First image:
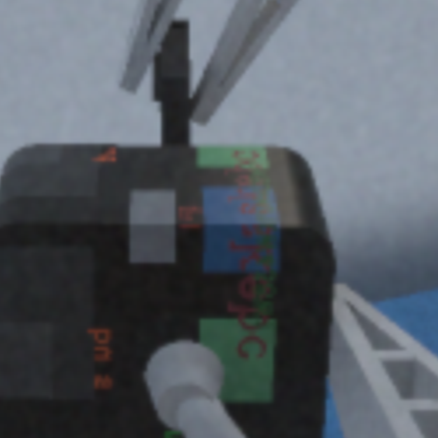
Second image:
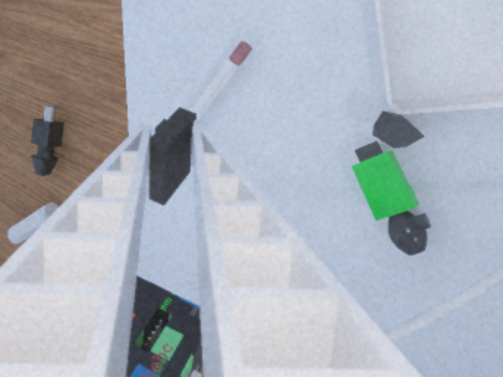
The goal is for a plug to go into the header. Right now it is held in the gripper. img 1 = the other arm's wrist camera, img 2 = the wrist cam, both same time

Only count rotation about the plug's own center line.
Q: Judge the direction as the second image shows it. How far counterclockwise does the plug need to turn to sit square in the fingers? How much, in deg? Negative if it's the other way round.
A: +29.4

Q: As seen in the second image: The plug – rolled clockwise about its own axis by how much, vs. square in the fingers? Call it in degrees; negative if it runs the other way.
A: +29.4
